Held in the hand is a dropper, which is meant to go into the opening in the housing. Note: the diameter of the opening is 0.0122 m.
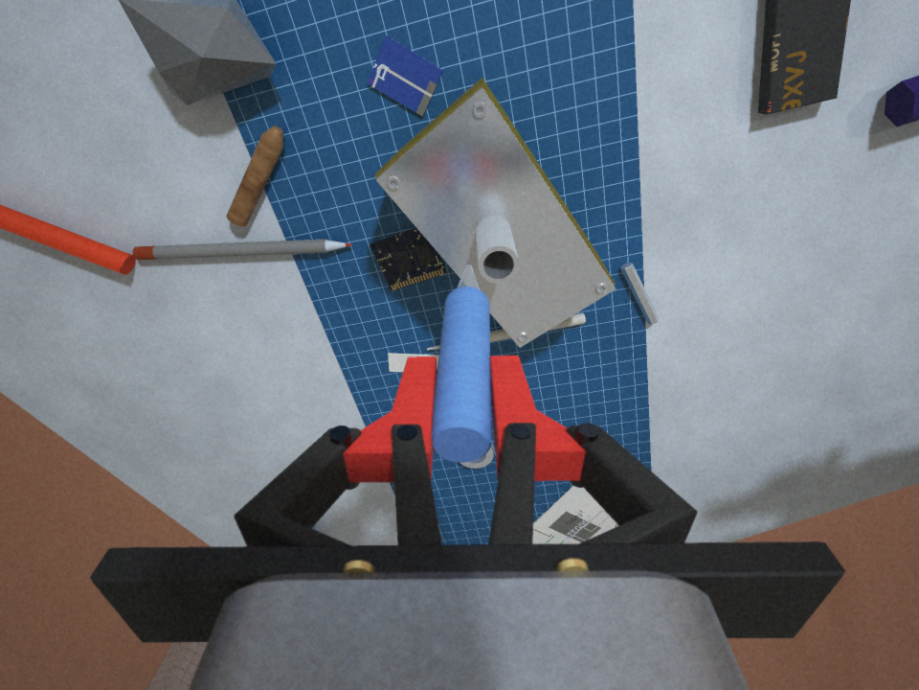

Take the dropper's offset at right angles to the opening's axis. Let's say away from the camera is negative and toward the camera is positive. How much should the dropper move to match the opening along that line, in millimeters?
-4 mm

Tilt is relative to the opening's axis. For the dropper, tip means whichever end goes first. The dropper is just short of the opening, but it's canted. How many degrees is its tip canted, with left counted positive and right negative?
-3°

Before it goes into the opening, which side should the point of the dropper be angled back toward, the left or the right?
It should be angled back toward the left.

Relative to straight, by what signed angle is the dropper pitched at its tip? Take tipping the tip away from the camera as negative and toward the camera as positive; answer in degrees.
+4°

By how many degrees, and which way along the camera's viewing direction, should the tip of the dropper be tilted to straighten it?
4° away from the camera

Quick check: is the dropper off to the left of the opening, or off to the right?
It's off to the left.

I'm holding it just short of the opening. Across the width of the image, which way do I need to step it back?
To the right.
